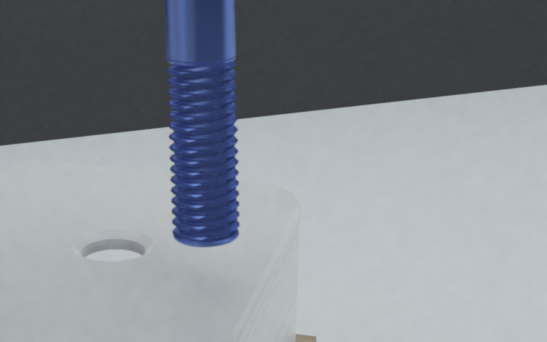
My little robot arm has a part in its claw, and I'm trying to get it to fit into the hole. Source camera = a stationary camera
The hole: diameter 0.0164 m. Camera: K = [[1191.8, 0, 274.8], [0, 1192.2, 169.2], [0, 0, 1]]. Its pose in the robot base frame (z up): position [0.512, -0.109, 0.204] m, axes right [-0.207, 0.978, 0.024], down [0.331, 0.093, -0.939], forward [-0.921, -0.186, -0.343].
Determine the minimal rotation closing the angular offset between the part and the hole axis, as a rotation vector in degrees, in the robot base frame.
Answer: [-3, 3, 0]
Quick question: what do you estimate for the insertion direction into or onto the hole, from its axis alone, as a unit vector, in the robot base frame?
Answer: [0.00, 0.00, -1.00]
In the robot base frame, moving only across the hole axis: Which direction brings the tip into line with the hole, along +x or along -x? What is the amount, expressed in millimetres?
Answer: -x, 16 mm
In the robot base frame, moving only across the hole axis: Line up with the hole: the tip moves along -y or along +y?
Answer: -y
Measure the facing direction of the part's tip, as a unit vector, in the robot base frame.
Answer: [0.05, 0.05, -1.00]
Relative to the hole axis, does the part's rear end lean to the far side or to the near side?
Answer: Far side
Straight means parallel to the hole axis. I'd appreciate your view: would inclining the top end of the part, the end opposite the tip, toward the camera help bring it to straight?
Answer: Yes
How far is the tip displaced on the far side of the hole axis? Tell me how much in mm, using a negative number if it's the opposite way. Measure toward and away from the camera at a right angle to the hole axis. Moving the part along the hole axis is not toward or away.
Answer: -24
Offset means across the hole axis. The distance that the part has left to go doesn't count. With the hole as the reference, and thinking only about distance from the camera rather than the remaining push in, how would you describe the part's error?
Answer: Closer to the camera than the target
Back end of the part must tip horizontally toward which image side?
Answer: Right
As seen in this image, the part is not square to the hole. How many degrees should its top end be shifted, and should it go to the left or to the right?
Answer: 2 degrees, to the right
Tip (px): (206, 236)
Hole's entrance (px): (113, 244)
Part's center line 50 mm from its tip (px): (200, 24)
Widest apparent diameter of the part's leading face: 62 px
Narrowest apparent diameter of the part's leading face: 21 px
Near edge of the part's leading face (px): (207, 247)
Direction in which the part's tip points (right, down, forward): [0.01, 0.96, 0.29]
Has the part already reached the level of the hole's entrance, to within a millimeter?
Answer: No
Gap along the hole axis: 12 mm
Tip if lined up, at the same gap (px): (112, 199)
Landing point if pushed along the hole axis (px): (206, 284)
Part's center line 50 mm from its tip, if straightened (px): (207, 27)
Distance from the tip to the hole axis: 33 mm
